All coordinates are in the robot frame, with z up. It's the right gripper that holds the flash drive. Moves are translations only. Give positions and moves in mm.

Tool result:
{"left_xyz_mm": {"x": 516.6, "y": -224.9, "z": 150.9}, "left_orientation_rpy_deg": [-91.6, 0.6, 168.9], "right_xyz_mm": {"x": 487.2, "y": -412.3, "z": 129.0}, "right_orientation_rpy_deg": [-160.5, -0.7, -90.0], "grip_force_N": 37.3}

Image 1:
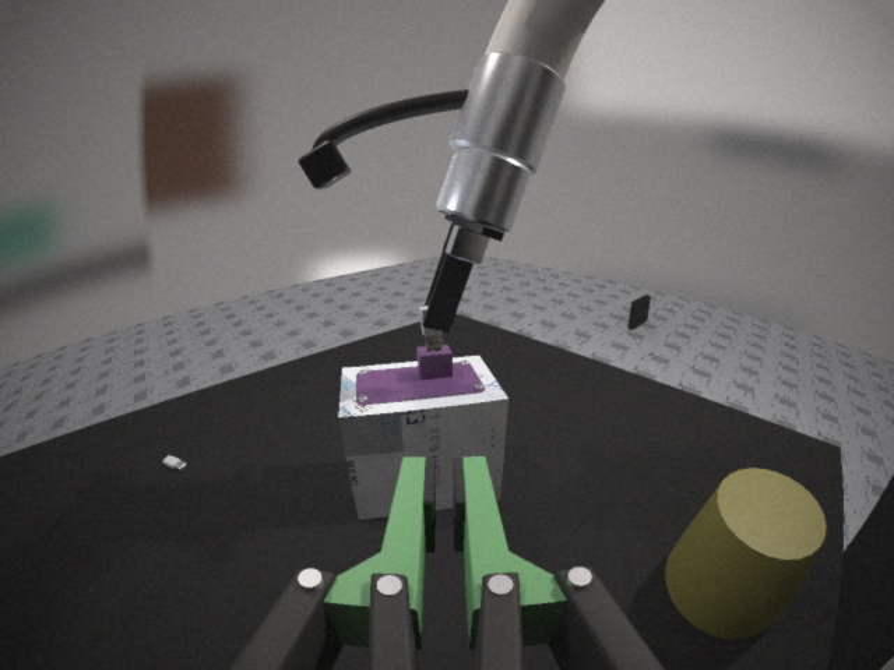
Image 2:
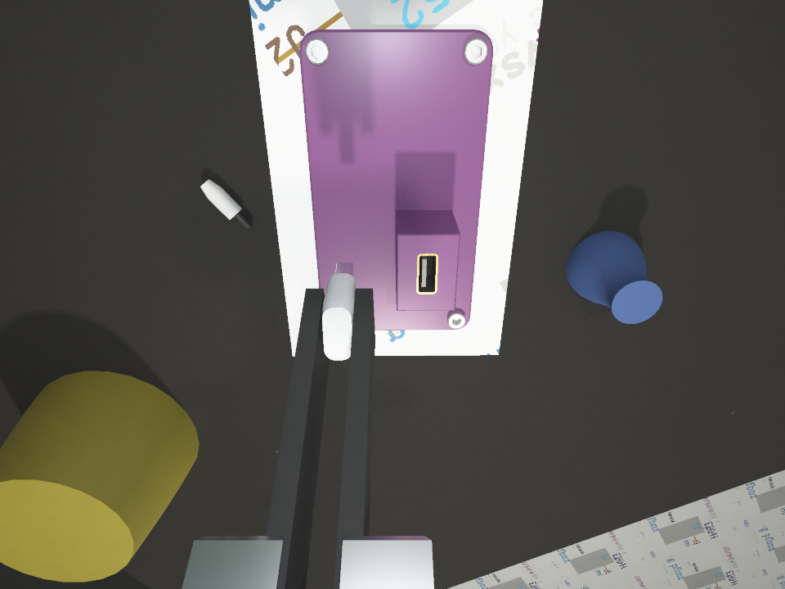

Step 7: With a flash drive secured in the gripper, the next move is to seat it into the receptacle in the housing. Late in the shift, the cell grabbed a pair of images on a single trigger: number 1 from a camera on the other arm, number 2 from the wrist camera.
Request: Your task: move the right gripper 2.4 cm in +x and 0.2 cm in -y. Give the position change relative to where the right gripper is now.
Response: {"x": 24.0, "y": -2.0, "z": 0.0}

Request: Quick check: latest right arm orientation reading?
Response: [-160.5, -0.7, -90.0]
